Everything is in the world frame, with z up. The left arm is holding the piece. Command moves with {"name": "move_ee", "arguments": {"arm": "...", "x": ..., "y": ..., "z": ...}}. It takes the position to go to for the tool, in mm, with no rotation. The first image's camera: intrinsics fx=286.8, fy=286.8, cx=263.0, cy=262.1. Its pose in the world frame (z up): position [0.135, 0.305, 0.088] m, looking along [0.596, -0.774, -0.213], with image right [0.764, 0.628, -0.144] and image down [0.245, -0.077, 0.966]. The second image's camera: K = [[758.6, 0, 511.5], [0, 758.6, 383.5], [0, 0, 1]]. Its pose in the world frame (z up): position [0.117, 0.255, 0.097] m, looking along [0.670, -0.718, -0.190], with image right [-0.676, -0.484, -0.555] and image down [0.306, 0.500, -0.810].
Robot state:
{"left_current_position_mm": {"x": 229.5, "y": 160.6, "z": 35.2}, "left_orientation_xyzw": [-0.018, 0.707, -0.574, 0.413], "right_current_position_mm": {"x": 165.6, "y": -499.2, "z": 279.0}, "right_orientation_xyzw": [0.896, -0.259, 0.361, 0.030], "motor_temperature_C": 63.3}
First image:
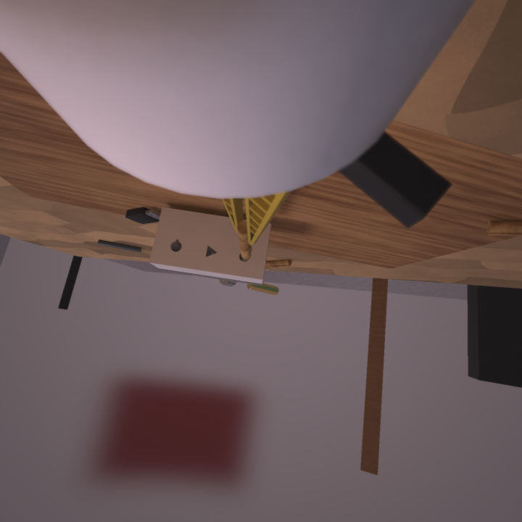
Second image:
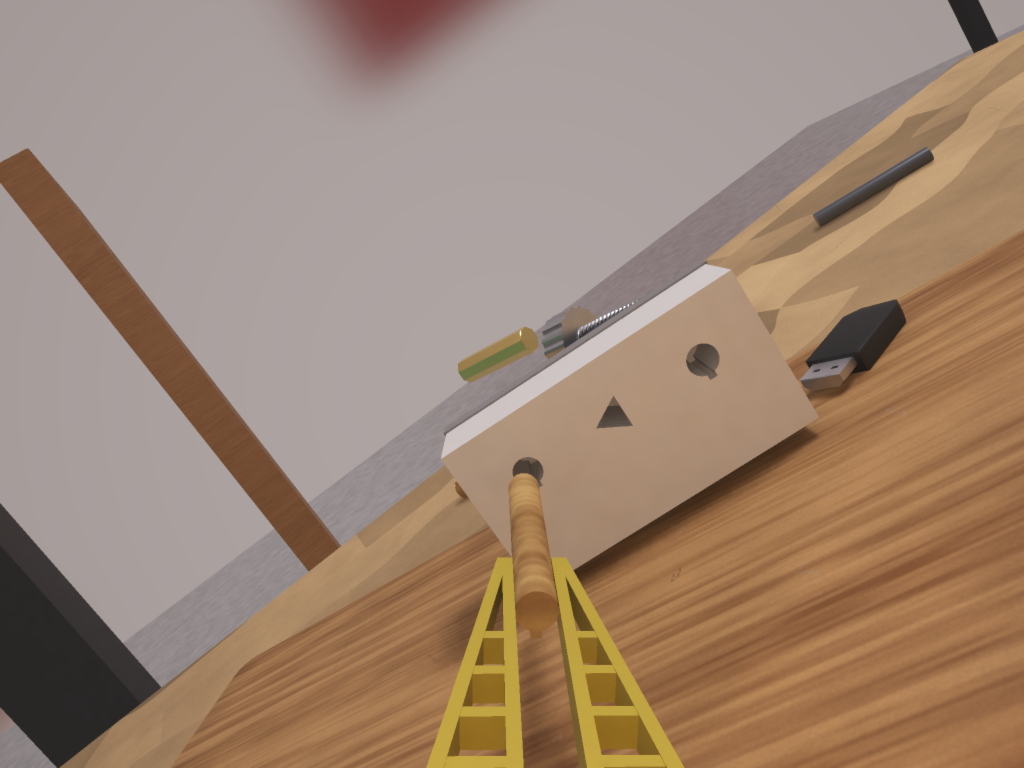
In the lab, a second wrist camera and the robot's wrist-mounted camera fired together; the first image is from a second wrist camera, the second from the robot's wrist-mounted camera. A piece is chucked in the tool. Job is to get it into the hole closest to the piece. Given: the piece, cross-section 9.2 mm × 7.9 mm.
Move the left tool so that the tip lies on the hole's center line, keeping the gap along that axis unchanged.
{"name": "move_ee", "arguments": {"arm": "left", "x": 228.1, "y": 159.5, "z": 35.0}}
